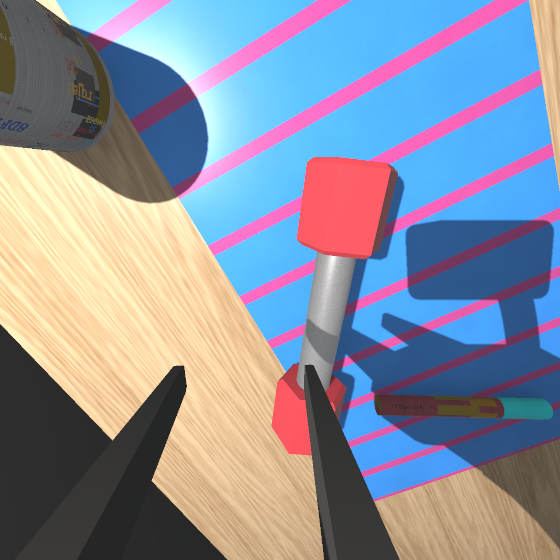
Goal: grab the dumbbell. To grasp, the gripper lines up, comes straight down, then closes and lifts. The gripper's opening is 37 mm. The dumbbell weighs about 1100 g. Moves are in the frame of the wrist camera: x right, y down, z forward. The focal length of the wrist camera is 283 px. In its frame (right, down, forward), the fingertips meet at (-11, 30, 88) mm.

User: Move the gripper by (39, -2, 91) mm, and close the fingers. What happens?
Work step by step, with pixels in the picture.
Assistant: Open fingertips: (295, 323) and (353, 323)
Their height above the table: 32 mm
Way in: clear.
The fingers overlap it by 2 mm from their tips.
They meet a corner or a slope.
That's too steep for friction to hold.
Answer: It slips out of the fingers as they lift.

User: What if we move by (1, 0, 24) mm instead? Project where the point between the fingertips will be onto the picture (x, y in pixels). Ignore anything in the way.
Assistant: (254, 355)

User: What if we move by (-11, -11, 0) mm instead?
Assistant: (210, 341)

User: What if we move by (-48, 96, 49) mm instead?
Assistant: (159, 539)

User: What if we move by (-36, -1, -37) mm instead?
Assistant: (21, 439)

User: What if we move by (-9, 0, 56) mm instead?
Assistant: (240, 338)

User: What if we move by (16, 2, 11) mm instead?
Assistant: (294, 370)

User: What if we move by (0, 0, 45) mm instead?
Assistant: (256, 343)

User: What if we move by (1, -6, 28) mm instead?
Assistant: (255, 337)
